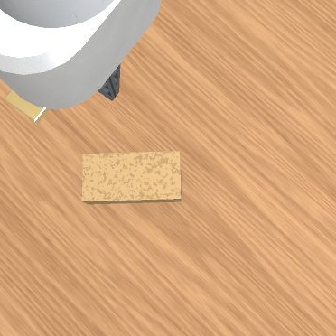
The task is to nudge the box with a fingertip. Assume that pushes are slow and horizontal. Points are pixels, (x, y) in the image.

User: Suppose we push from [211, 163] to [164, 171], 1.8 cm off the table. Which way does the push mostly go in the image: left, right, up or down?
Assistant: left

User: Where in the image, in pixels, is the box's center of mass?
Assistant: [133, 178]

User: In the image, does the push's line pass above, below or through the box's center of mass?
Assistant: Through it

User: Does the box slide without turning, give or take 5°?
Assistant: Yes.
